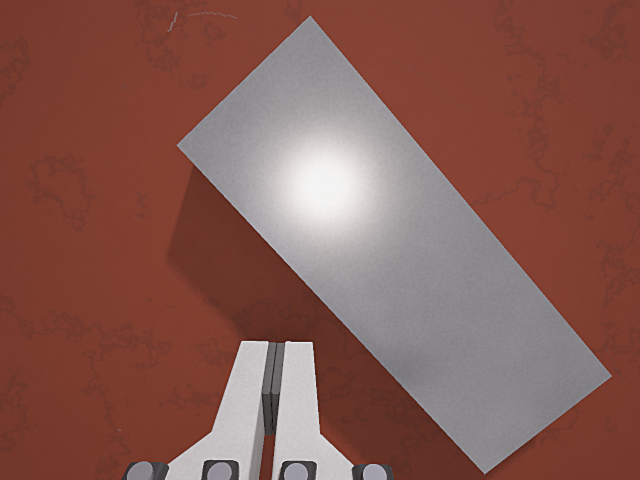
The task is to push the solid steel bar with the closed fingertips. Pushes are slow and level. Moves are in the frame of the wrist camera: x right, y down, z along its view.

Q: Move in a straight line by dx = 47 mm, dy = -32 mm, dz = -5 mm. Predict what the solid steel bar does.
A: It slides, and turns counterclockwise by about 30° (seen from above).

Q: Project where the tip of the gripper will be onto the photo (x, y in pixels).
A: (447, 253)

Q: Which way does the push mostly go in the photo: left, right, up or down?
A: right

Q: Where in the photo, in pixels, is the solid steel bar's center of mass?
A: (398, 259)

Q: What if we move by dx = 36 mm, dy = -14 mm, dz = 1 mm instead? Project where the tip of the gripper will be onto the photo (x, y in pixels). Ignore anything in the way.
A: (401, 314)

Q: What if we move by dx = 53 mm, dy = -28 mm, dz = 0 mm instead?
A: (461, 267)

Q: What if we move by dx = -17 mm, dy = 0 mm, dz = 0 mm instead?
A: (219, 363)

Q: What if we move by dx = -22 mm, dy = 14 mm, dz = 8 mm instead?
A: (209, 400)
